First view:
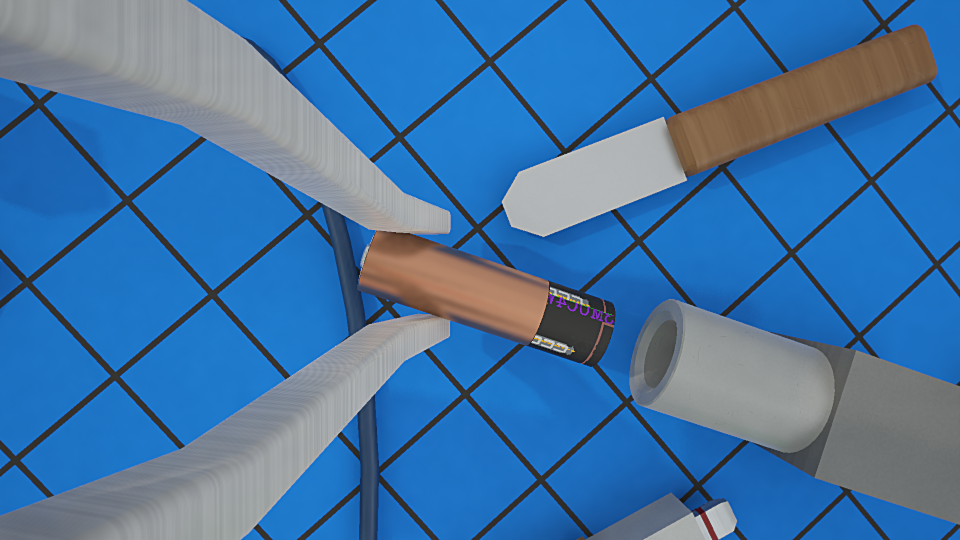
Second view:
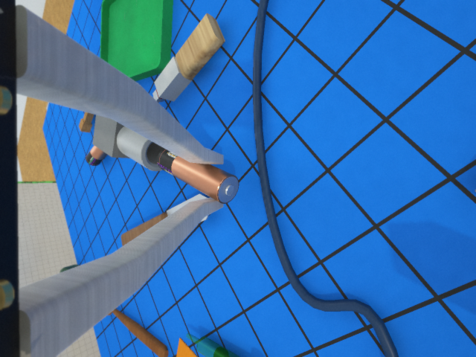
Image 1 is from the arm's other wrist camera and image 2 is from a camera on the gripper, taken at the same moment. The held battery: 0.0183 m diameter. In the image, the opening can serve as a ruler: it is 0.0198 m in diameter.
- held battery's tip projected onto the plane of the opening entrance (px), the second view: [156, 152]
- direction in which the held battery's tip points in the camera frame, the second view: [-0.72, -0.33, 0.61]
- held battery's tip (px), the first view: [601, 334]
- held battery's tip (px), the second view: [168, 158]
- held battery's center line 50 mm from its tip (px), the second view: [212, 181]
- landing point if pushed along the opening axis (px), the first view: [658, 353]
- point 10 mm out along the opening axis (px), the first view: [621, 340]
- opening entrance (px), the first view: [654, 351]
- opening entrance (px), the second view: [159, 153]
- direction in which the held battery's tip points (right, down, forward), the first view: [0.94, 0.32, 0.10]

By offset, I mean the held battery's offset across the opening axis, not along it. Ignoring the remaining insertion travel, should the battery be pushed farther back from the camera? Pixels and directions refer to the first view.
Yes.

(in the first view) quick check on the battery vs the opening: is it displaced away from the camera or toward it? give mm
toward the camera, 2.8 mm
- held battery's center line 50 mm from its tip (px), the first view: [423, 275]

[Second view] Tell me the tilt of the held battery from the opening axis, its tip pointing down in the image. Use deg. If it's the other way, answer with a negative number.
0
